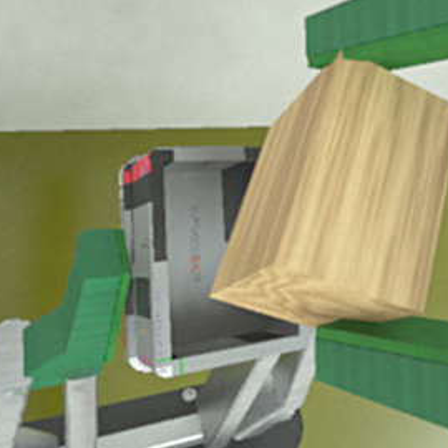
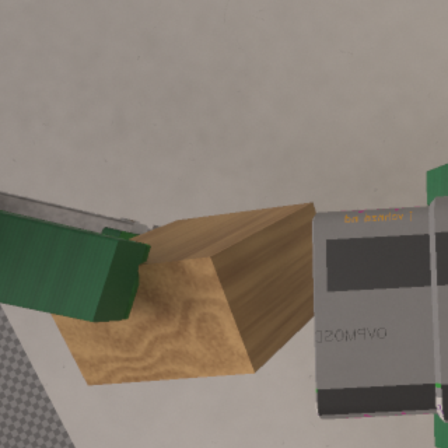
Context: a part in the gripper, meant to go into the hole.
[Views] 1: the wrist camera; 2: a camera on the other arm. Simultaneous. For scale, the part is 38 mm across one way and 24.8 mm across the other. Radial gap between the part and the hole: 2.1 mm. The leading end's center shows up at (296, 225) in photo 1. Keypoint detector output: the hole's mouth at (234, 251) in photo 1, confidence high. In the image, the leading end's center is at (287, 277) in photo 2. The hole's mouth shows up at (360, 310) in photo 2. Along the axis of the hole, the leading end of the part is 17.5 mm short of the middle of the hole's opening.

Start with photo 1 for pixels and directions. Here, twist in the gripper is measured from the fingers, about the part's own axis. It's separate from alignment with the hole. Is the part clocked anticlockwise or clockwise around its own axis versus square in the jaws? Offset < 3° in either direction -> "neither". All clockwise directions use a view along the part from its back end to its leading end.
Clockwise

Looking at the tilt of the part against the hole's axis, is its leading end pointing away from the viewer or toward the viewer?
Away

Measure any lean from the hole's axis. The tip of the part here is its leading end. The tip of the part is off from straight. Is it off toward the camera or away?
away

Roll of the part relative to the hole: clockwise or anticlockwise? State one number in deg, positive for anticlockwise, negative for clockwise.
-25

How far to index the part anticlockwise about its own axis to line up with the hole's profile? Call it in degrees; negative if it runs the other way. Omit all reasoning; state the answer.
25
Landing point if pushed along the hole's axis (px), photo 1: (267, 230)

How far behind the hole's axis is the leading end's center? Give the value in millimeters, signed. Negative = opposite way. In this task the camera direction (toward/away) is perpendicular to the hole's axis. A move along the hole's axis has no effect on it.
8.2

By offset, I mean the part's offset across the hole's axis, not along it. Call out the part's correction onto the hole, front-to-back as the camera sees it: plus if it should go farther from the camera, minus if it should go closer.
-8.2 mm
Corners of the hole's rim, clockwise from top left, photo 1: (163, 161), (287, 158), (299, 335), (171, 360)
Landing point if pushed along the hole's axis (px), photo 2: (365, 273)
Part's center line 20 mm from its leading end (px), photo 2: (208, 286)
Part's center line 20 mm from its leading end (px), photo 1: (334, 203)
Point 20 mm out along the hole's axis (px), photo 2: (267, 315)

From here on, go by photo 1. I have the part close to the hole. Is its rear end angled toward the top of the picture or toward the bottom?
Top

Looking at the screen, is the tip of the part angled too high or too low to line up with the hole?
Too low
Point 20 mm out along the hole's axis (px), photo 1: (265, 248)

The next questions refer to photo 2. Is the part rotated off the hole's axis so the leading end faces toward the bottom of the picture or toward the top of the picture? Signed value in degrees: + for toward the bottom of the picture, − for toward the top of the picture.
-2

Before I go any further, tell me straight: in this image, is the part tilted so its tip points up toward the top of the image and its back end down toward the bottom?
Yes

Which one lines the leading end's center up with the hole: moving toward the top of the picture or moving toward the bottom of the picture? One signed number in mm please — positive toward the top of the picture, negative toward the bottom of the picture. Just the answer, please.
-8.0

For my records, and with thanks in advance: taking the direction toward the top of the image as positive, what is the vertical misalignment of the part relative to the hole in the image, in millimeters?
+8.0 mm
